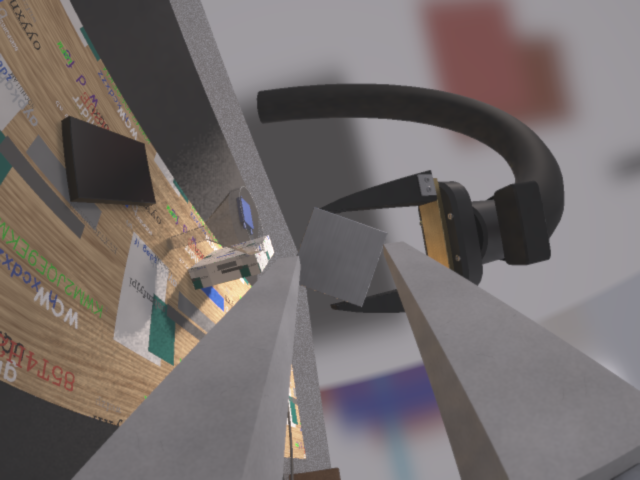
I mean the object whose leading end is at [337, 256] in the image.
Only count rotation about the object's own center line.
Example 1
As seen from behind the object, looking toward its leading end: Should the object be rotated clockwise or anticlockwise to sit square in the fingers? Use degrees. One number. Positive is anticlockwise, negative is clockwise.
-29

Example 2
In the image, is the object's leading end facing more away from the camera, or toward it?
toward

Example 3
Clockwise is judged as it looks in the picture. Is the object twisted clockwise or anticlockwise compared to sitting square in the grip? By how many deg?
29° clockwise

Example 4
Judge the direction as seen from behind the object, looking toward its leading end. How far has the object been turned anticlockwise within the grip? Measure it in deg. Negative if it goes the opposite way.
+29

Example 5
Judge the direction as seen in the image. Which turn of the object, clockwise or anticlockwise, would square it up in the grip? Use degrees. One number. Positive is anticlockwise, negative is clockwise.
+29
